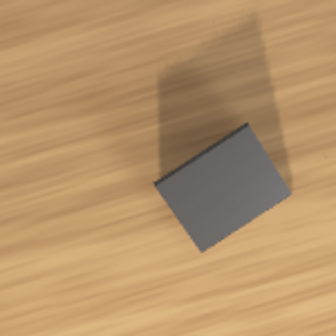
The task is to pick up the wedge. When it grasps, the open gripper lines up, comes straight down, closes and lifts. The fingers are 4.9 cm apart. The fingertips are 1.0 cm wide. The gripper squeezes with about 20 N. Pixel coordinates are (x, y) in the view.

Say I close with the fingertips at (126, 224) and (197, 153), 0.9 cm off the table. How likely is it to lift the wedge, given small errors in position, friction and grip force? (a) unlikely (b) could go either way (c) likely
a
